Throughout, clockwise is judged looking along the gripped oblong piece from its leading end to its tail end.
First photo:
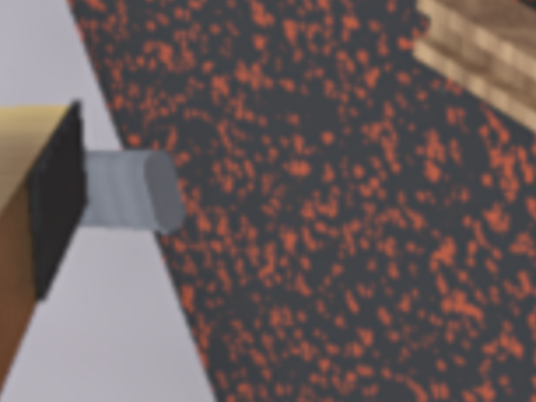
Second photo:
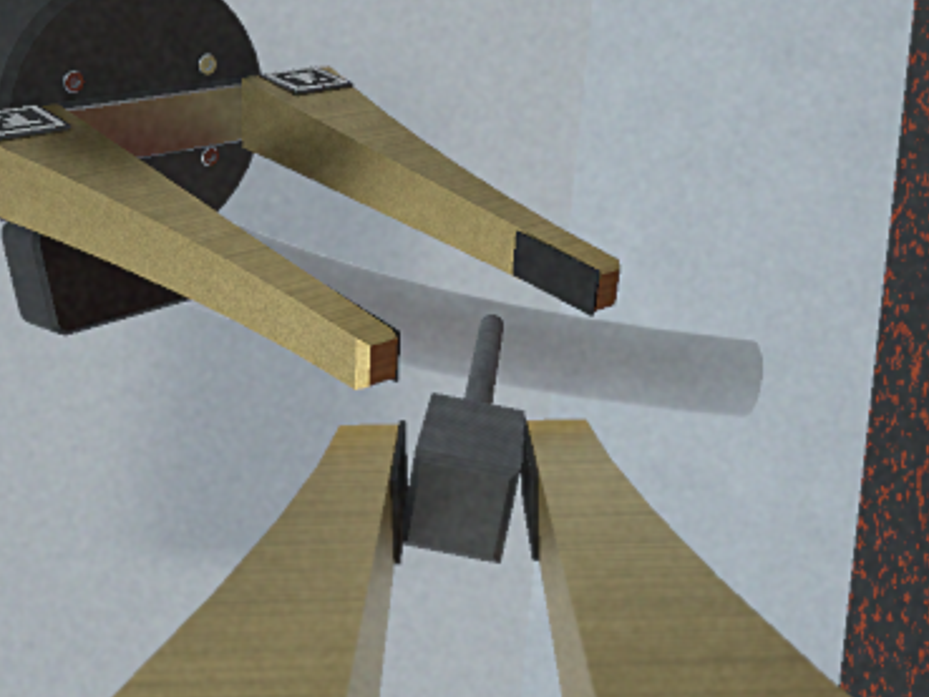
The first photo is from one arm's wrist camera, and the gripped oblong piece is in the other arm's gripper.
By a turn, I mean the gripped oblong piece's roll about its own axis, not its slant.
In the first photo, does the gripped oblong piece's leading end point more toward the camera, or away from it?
Toward

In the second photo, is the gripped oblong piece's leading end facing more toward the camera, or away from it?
Away

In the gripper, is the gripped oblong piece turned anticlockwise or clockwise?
Anticlockwise
